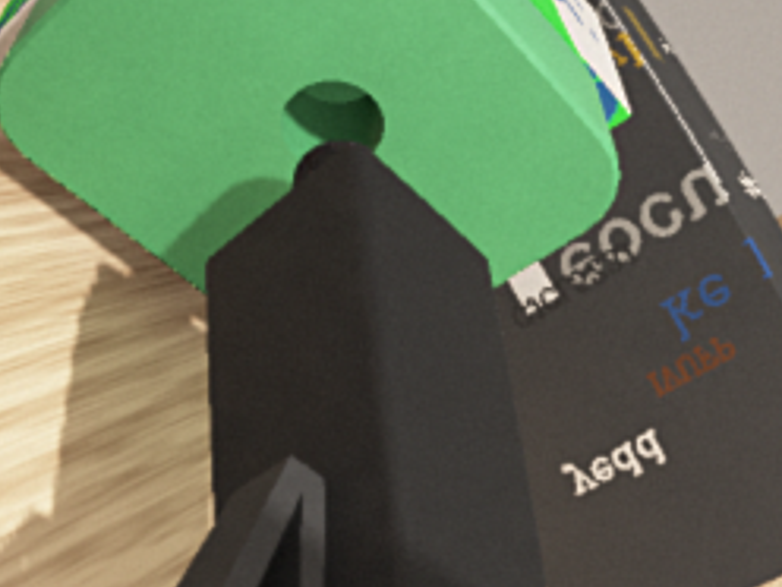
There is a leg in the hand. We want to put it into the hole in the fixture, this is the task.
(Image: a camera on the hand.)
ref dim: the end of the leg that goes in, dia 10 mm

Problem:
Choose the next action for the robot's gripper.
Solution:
Tilt the leg's rear end 5° to the left, pivoting on its leading end. Shift the leg 1.0 mm to the left and 2.0 mm toward the viewer. Then slide it straight in.

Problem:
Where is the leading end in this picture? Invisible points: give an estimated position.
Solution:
[338, 176]

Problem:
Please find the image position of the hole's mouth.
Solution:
[332, 125]

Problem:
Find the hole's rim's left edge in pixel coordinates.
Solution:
[279, 123]

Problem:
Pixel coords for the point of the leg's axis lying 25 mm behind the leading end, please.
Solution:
[355, 331]

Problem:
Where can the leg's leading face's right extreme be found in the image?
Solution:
[384, 177]

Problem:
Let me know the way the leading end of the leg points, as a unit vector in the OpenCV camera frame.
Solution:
[-0.09, -0.78, 0.62]

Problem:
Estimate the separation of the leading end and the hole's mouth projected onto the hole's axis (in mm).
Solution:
7.3 mm

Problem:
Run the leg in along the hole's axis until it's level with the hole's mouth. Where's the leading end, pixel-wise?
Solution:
[340, 141]

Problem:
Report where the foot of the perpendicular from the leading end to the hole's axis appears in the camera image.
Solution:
[329, 161]

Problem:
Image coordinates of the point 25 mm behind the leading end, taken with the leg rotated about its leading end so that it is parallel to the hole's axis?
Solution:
[330, 331]
